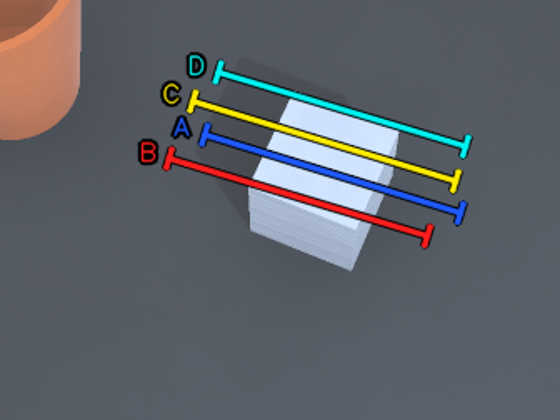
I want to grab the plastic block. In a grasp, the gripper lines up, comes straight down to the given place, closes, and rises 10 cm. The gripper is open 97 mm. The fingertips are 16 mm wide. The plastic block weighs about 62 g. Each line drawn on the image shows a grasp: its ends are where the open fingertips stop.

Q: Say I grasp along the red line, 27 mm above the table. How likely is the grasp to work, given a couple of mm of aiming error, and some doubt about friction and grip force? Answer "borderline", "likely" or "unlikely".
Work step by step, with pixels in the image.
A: Open fingertips: (169, 158) and (427, 236)
Way in: clear.
The fingers overlap it by 15 mm from their tips.
Width at the pads: 41 mm
Once gripped, the pads press on it head-on.
Weight: about 62 g
Center of mass: (323, 181), 12 mm horizontally from the middle of where it's gripped
The pads can hold that.
Answer: likely
